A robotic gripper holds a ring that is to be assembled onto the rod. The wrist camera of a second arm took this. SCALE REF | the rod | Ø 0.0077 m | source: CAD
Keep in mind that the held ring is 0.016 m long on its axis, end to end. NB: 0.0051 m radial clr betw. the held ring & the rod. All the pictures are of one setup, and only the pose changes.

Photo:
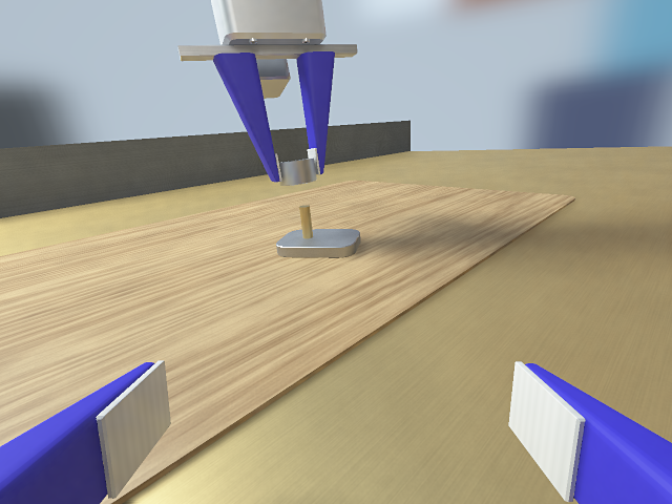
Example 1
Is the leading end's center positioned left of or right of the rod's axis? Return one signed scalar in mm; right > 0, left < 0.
-2
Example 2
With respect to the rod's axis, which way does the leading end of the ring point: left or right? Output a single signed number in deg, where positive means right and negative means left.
3
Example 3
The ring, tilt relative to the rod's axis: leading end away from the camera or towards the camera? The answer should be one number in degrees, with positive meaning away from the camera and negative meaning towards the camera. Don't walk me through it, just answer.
-3
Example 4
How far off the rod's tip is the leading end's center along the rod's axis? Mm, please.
16 mm

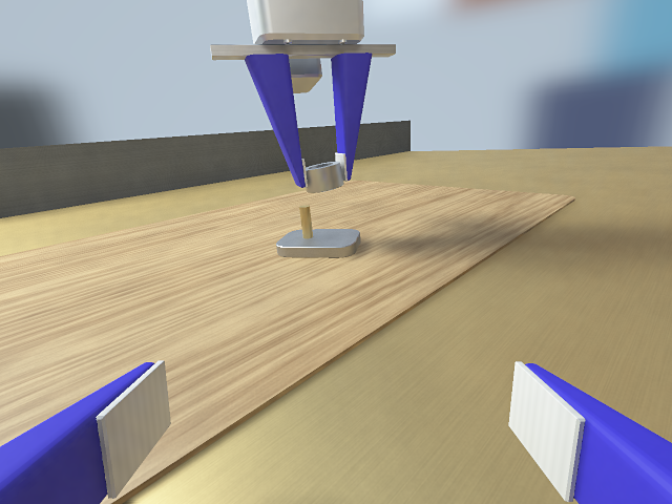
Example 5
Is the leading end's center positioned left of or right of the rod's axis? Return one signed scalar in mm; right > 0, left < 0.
17
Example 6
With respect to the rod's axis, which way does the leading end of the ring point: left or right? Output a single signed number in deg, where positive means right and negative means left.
7
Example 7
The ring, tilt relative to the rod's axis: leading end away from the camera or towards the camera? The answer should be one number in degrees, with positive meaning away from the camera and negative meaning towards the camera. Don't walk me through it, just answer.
1
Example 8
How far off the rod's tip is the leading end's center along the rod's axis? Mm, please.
12 mm

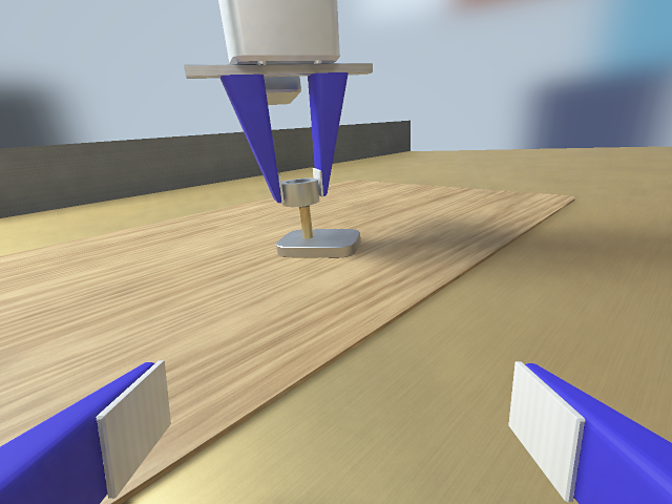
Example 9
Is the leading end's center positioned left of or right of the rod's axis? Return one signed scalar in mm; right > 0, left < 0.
-2
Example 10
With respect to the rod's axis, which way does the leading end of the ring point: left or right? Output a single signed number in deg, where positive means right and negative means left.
0
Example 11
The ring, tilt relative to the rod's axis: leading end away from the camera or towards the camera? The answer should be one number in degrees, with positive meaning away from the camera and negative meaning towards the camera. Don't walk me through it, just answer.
0
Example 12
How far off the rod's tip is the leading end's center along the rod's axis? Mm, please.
3 mm

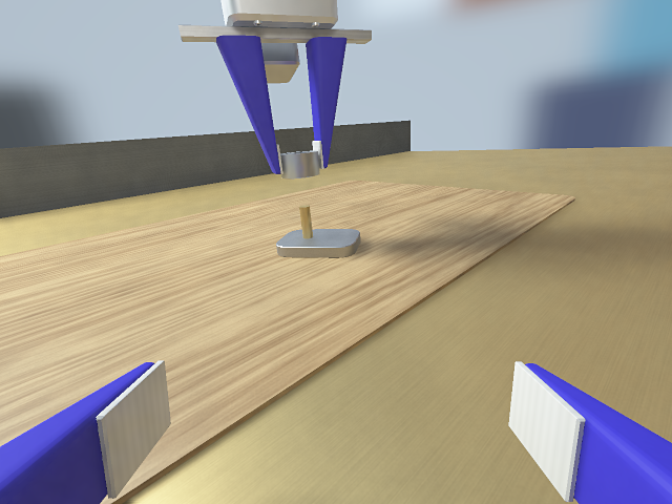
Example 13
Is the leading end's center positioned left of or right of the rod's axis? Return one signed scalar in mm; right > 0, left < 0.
0
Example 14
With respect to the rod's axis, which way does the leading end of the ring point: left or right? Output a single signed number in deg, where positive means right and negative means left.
0
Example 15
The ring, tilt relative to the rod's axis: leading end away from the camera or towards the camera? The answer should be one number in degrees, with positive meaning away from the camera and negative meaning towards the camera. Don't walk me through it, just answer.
0
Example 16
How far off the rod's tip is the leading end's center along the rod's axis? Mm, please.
22 mm

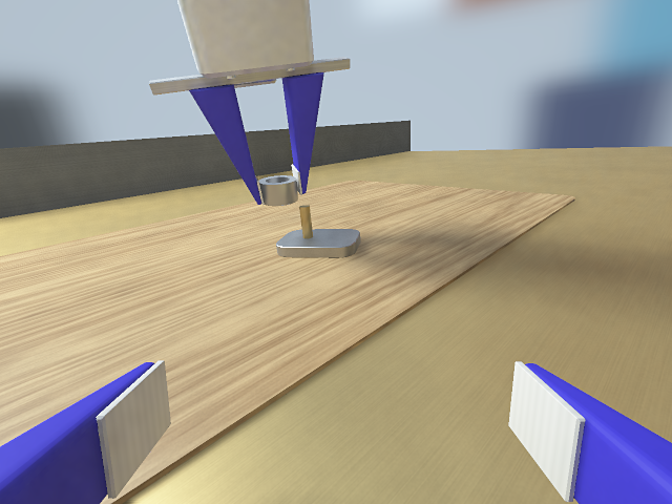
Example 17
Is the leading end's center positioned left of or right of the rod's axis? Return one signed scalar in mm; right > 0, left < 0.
-17
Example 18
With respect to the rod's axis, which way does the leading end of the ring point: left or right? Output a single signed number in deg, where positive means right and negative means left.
-2
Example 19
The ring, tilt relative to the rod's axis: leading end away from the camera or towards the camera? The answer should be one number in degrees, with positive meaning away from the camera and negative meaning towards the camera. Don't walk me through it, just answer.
6
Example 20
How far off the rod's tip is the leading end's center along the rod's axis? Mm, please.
4 mm

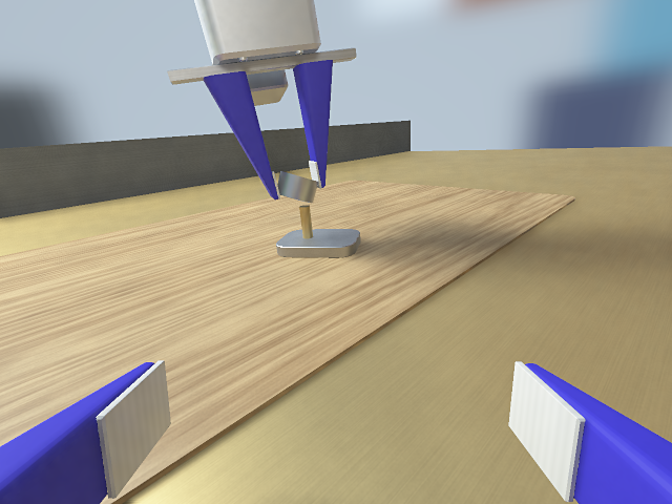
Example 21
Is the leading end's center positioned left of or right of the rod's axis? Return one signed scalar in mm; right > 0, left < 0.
-6
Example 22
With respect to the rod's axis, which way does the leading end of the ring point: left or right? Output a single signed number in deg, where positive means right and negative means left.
-21
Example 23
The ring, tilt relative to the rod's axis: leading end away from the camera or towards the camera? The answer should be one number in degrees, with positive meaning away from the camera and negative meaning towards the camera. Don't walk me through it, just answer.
-6
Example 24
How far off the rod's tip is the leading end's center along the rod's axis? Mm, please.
7 mm

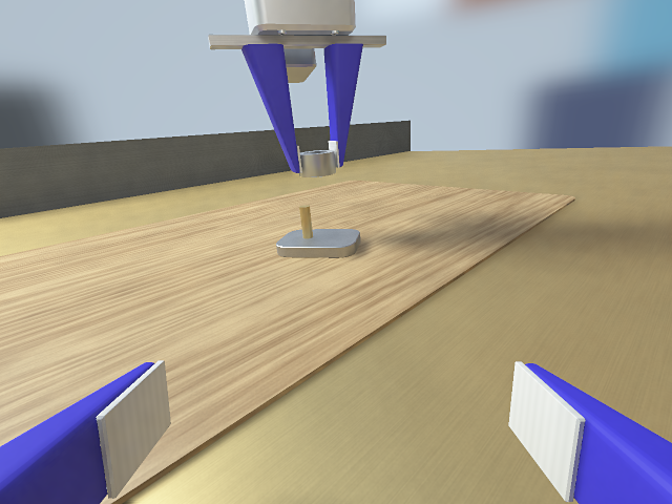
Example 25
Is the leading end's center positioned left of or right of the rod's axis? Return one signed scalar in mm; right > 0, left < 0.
13
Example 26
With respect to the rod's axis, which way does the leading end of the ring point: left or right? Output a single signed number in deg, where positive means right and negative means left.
0
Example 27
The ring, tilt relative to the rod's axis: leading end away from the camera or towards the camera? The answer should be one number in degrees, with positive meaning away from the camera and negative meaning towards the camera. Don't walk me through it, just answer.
2
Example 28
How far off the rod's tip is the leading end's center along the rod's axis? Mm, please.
20 mm

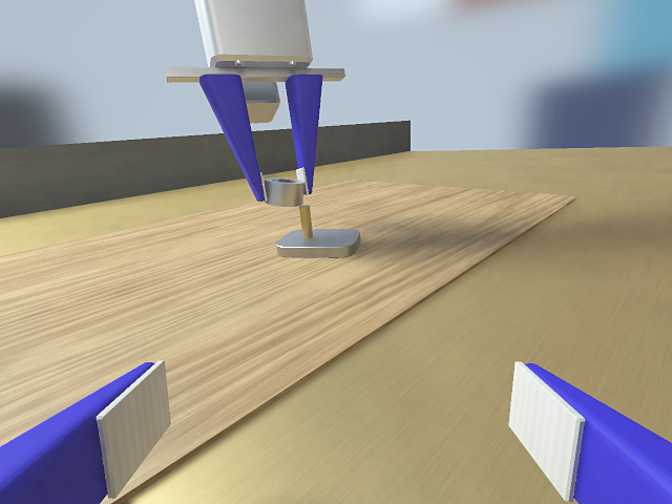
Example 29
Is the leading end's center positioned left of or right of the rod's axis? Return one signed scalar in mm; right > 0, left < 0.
-14
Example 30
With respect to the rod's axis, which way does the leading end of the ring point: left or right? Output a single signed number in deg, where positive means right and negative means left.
-10
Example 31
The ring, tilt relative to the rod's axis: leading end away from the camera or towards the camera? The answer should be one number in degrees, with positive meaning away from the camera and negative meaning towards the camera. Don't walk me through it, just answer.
0
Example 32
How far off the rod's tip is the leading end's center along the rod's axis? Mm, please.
4 mm
